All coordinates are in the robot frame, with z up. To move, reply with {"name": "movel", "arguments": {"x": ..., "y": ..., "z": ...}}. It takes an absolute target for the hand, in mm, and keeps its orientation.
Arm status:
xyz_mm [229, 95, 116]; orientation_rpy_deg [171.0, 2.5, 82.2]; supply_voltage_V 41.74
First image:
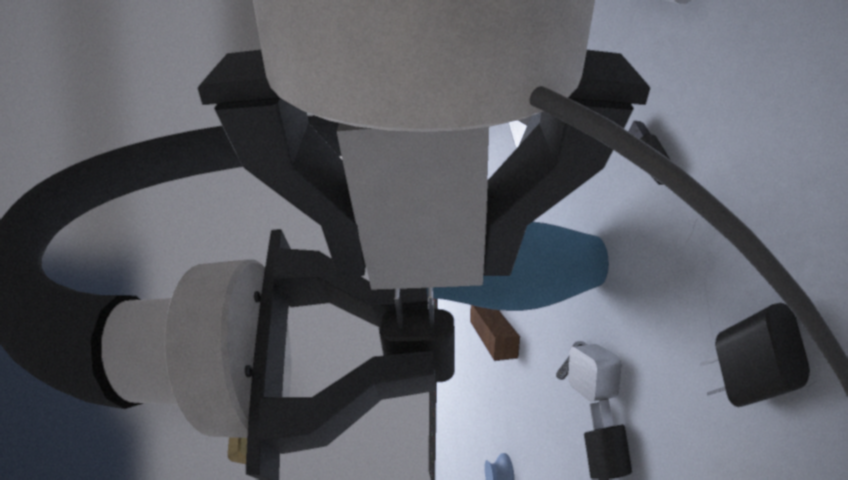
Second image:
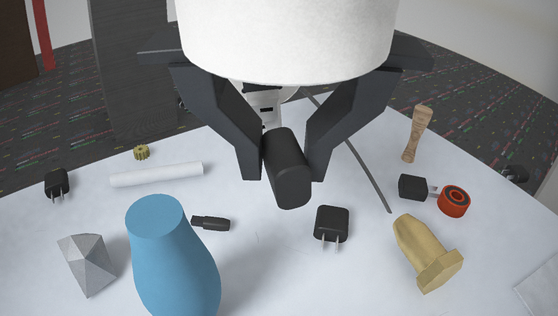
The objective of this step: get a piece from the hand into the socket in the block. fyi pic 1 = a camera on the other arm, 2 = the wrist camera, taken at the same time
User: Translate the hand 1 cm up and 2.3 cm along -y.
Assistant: {"name": "movel", "arguments": {"x": 229, "y": 72, "z": 126}}
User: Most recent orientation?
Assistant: [171.0, 2.5, 82.2]
